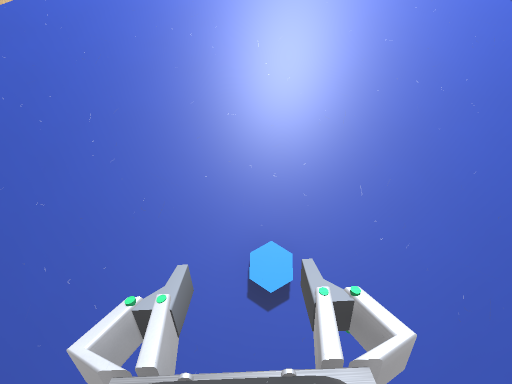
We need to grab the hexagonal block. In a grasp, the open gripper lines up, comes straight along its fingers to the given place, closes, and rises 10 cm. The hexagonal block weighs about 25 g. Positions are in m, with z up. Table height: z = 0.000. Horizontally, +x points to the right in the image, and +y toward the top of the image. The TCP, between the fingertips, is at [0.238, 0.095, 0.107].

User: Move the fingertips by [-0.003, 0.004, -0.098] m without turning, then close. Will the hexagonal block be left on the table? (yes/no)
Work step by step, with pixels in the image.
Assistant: Open fingertips: [216, 264] and [281, 261]
Their height above the table: 0.010 m
Way in: a finger hits the hexagonal block at [286, 283].
Answer: yes

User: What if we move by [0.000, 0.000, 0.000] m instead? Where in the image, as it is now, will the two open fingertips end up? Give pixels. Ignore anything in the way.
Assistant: [190, 278] and [300, 272]

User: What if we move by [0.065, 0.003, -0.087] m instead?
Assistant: [283, 266] and [351, 263]

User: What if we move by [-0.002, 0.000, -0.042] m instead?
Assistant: [205, 272] and [290, 268]

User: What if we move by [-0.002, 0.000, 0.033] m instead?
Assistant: [165, 285] and [308, 278]

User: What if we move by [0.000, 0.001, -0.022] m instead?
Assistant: [200, 274] and [295, 269]

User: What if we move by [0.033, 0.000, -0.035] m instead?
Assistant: [248, 273] and [337, 269]
